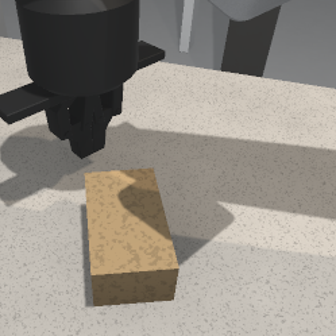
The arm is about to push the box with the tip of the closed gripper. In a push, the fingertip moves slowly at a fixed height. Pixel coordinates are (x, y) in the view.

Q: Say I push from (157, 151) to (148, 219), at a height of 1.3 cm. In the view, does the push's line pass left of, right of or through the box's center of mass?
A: Right of it

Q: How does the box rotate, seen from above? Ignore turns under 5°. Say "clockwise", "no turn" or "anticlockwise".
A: clockwise
